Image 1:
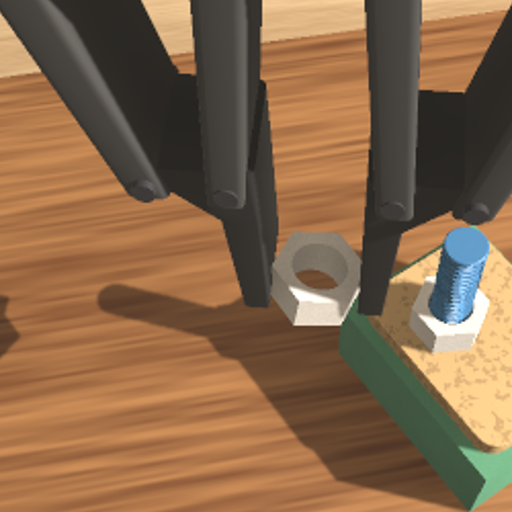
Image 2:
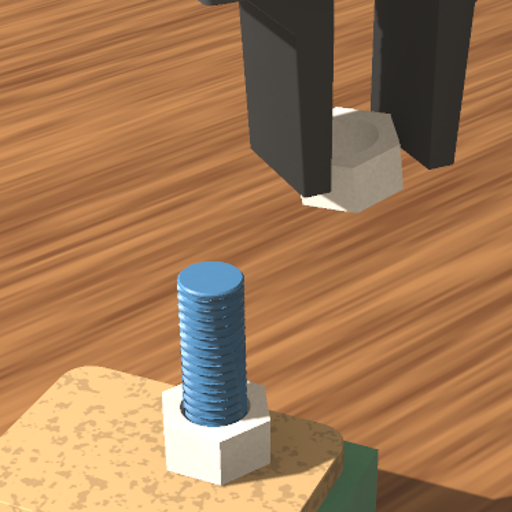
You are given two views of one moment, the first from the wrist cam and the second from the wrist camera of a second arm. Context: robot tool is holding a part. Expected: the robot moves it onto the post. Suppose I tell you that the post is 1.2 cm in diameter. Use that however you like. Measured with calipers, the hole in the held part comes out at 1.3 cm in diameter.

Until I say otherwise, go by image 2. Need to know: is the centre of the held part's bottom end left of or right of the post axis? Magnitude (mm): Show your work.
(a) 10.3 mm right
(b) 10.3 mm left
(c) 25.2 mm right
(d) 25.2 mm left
Lower end at (349, 182), post at (210, 277)
Gap along the axis ≈ 1.9 mm
Pushed straight on, it lands at (348, 190)
Its miss has a component of 138.0 px right
Scale that way ≈ 5.48 px/mm
Offset = 138.0 / 5.48 = 25.2 mm
So: c

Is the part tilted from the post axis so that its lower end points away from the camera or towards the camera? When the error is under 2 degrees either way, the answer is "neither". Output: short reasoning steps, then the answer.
If it were straight, the part would be seen about 63° from end-on
It's seen about 57° from end-on
Its upper end leans 63 - 57 = 6° towards the camera, so its lower end points away from the camera
So: away

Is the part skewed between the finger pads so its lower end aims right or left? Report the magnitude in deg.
right, 9 degrees

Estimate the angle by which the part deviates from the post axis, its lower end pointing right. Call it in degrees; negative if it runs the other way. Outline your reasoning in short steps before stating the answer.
Lower end at (349, 182)
10 mm back along its center line: (344, 137)
If it were straight, that would be at (350, 134)
The difference has a component of 6.2 px left
At about 5.33 px/mm, that's 6.2 / 5.33 = 1.2 mm
Its upper end leans asin(1.2 / 10) = 7° that way, so its lower end points right
So: 7

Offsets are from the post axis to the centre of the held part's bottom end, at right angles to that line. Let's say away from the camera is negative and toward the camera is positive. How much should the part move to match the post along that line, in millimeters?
+32.4 mm

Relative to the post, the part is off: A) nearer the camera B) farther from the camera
B
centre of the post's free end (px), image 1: (466, 245)
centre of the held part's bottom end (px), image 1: (313, 291)
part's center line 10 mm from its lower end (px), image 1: (319, 266)
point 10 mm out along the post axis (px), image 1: (473, 219)
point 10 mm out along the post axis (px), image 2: (208, 226)
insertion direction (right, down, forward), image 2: [-0.02, 0.82, 0.57]
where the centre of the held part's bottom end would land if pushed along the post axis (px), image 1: (313, 296)

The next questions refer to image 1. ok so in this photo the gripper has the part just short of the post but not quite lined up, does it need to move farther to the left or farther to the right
farther to the right

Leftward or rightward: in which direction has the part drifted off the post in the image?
Leftward
